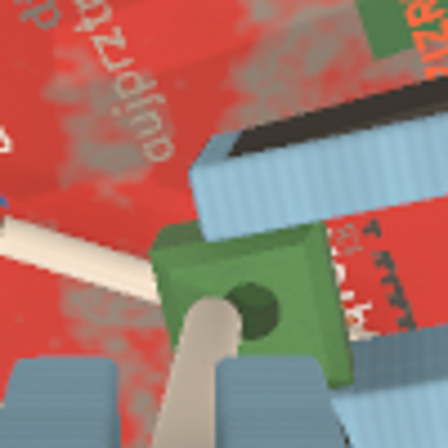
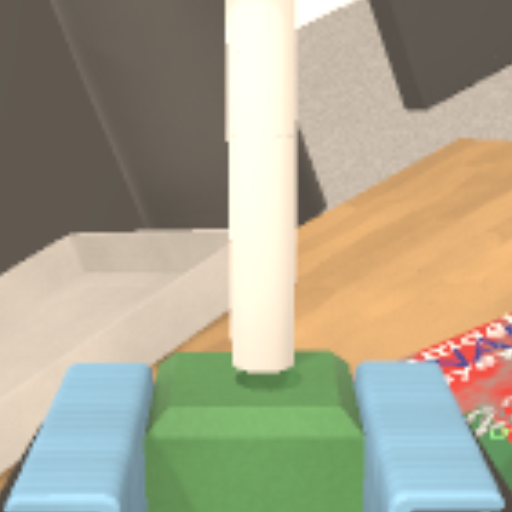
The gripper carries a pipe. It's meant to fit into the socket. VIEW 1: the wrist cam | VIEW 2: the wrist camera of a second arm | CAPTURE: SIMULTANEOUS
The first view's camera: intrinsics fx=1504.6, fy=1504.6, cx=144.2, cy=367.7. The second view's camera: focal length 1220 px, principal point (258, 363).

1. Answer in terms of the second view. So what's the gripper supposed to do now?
Shift the pipe 0.6 mm right and 5.1 mm towards the camera. Then slide it straight in.

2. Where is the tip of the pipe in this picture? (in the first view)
(212, 324)

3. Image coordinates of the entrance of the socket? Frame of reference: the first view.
(250, 311)

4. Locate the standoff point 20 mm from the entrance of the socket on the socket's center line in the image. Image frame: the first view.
(240, 360)

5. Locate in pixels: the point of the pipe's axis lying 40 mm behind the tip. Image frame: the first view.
(190, 434)

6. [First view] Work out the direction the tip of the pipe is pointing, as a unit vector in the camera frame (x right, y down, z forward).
[0.10, -0.31, 0.94]

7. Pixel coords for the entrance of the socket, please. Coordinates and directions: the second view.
(269, 378)

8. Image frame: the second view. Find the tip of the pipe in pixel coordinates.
(263, 361)

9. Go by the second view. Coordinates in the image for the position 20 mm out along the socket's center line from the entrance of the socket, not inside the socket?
(268, 202)

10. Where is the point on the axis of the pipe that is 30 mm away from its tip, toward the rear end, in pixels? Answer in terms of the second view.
(261, 99)

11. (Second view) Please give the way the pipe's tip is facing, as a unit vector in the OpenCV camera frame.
[0.01, 0.93, 0.36]

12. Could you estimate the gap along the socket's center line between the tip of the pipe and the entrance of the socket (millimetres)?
0.2 mm

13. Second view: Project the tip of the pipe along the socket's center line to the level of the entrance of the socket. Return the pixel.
(263, 363)

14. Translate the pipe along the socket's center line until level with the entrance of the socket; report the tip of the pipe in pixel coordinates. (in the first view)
(213, 323)
